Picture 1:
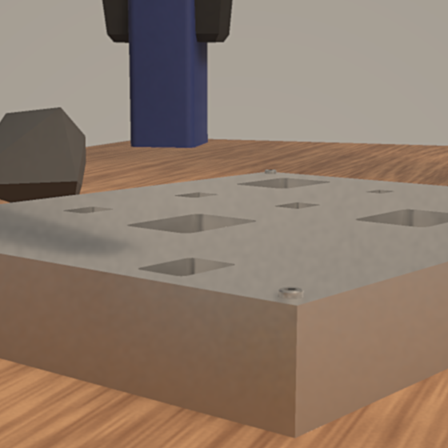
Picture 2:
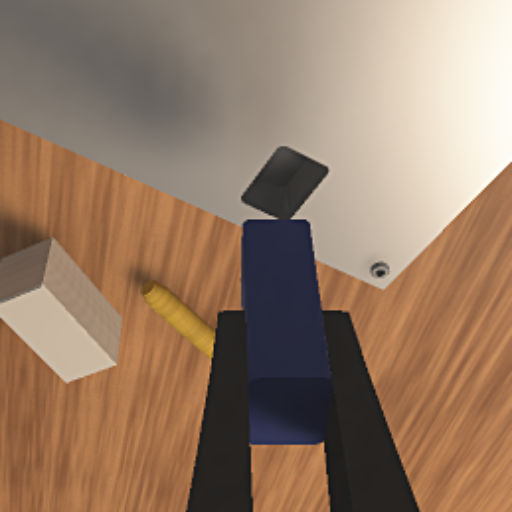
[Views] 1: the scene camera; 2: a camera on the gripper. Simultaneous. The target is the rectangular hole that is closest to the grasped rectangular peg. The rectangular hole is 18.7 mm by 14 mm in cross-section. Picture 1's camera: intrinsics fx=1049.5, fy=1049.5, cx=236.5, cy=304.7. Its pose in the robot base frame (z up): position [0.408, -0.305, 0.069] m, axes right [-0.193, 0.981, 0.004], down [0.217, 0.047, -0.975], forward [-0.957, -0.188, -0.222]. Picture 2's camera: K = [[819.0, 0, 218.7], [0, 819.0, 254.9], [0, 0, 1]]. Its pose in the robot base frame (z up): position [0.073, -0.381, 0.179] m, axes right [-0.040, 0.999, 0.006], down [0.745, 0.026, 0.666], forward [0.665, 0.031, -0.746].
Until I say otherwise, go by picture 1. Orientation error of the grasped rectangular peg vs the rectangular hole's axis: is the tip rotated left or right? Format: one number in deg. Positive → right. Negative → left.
0
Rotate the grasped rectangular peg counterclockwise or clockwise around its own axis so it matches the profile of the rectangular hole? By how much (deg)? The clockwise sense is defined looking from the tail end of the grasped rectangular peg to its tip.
Clockwise, 30°
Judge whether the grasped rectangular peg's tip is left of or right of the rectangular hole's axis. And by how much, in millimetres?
Left, 3.4 mm
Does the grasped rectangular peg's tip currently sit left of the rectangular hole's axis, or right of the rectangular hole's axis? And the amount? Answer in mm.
Left, 3.4 mm
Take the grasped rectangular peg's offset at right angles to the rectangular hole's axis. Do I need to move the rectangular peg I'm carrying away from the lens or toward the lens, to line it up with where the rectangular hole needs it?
I need to move it toward the lens.
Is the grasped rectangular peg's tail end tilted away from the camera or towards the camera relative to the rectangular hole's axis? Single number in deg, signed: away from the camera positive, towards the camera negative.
0
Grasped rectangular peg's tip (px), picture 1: [170, 144]
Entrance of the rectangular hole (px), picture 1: [186, 266]
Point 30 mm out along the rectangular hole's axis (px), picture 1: [185, 128]
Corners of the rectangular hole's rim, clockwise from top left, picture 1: [134, 268], [190, 257], [238, 264], [182, 276]
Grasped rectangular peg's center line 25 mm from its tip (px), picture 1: [169, 25]
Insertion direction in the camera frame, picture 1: [0.00, 0.98, 0.22]
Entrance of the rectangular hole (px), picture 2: [284, 184]
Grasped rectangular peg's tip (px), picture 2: [274, 253]
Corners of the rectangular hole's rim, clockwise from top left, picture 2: [280, 143], [332, 168], [287, 223], [238, 200]
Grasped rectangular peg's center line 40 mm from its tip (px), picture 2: [287, 409]
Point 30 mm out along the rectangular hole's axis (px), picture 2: [293, 272]
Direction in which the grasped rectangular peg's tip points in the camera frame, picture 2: [-0.01, -0.67, 0.75]
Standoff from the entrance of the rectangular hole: 26.4 mm
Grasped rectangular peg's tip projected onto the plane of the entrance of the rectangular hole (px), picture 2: [267, 177]
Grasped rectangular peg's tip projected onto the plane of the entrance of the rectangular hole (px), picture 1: [171, 264]
